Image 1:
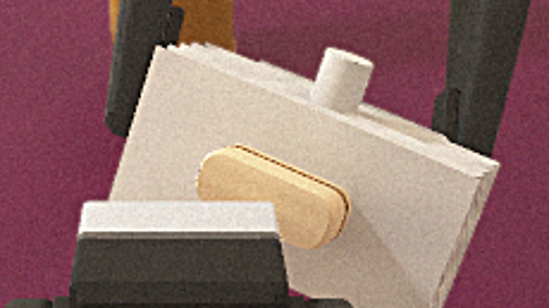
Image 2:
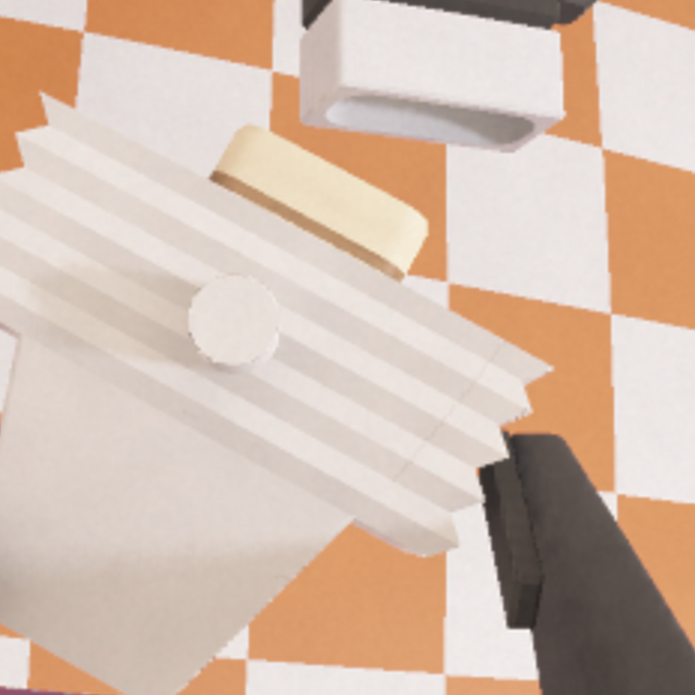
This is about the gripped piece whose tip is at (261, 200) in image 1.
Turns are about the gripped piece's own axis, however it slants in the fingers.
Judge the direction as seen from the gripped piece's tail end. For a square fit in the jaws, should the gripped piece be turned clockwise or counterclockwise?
clockwise
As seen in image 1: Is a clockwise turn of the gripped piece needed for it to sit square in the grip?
no
